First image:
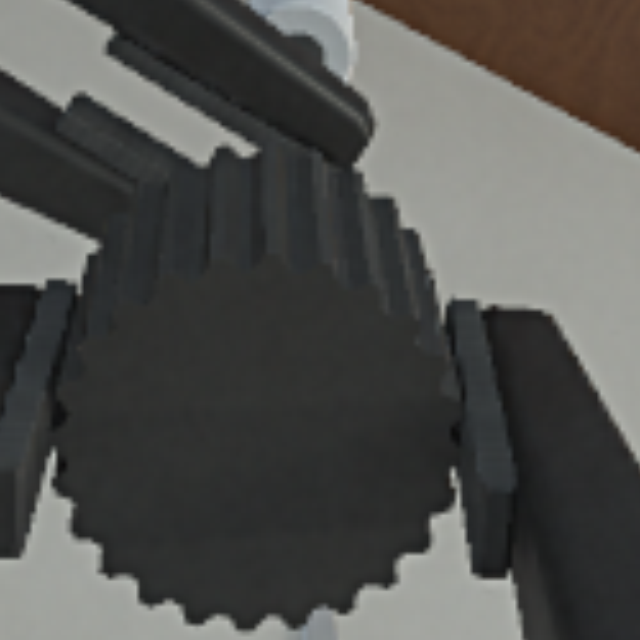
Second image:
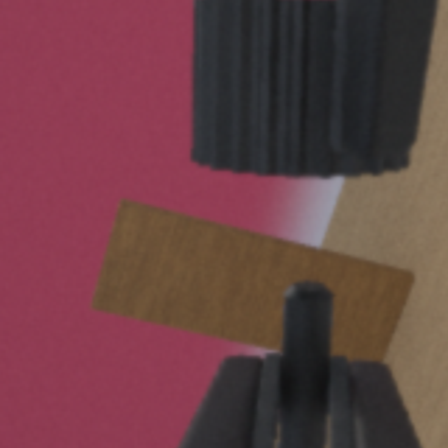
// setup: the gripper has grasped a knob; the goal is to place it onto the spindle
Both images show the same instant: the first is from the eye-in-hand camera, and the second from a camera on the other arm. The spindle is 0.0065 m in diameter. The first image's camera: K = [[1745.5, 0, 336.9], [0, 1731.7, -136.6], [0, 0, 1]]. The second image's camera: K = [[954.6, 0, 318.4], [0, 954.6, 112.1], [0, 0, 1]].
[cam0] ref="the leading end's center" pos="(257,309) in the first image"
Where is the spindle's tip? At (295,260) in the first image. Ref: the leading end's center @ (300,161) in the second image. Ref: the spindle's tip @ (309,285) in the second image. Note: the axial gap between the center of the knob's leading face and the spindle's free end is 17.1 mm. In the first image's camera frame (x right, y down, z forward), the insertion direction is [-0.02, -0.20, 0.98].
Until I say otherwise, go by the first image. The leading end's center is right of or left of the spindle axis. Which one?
Left

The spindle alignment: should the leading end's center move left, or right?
Right

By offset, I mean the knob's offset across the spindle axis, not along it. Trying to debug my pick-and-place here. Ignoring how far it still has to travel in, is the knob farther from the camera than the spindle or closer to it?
Closer

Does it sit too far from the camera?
No.

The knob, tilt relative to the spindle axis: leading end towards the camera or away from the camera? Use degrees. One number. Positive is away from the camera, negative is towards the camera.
0

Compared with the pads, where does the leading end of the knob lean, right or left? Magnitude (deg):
Left, 2°
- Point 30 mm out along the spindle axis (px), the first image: (293,445)
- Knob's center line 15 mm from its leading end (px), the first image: (258,410)
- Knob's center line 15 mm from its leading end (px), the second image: (303,39)
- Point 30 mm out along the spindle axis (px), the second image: (319,55)
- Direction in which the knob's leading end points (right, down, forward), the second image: [-0.03, 1.00, 0.09]
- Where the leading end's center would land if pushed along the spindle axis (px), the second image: (295,295)
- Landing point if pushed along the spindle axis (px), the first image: (262,219)
